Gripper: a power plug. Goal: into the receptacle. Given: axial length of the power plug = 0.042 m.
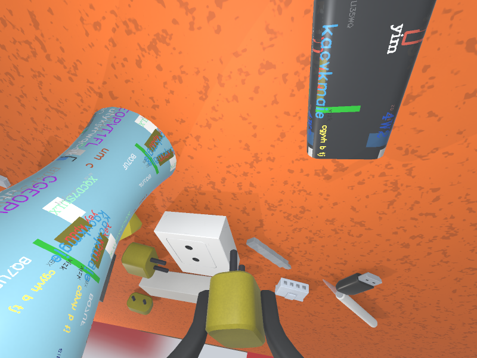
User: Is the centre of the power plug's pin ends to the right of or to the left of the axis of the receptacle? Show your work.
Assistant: Tip at (237,258), receptacle at (192,253)
Gap along the axis ≈ 13.8 mm
Pushed straight in, it lands at (242,239)
Its miss has a component of 42.6 px to the right
Scale that way ≈ 1.36 px/mm
Offset = 42.6 / 1.36 = 31.3 mm
Answer: Right
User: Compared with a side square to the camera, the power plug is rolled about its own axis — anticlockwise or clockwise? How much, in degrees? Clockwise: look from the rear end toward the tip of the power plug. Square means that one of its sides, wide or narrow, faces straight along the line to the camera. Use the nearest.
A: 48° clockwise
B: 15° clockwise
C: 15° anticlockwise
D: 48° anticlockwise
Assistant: C
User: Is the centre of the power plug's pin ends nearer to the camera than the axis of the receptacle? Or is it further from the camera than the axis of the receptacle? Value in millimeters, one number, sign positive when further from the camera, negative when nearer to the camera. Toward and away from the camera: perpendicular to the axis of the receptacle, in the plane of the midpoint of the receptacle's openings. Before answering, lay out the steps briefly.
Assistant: Tip at (237,258), receptacle at (192,253)
Gap along the axis ≈ 13.8 mm
Pushed straight in, it lands at (242,239)
Its miss has a component of 29.0 px nearer to the camera
Scale that way ≈ 0.63 px/mm
Offset = 29.0 / 0.63 = 46.0 mm
Answer: -46.0
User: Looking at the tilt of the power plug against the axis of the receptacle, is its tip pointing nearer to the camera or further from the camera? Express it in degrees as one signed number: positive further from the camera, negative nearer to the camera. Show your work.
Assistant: Tip at (237,258)
30 mm back along its center line: (237,312)
If it were straight, that would be at (225,311)
The difference has a component of 1.4 px nearer to the camera
At about 0.59 px/mm, that's 1.4 / 0.59 = 2.4 mm
Its rear end leans asin(2.4 / 30) = 5° that way, so its tip points further from the camera
Answer: 5
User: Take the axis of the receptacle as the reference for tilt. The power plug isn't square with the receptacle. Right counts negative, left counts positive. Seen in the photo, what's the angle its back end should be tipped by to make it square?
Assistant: 11°
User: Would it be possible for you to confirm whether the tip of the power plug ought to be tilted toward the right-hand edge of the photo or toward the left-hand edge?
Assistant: It ought to be tilted toward the right-hand edge.
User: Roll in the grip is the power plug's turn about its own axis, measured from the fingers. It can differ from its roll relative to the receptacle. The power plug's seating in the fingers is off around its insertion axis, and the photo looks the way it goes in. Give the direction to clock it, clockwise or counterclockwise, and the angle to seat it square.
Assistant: clockwise, 14°
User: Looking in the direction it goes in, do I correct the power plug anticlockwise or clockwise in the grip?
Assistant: clockwise
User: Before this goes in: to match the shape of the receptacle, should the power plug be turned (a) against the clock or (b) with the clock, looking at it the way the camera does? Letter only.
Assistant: b
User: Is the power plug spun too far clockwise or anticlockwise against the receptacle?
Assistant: anticlockwise
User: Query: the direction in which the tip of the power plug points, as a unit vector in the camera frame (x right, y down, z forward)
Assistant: [0.01, -0.67, 0.74]
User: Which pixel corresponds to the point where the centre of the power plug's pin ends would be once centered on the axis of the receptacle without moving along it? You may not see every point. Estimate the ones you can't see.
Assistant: (185,270)
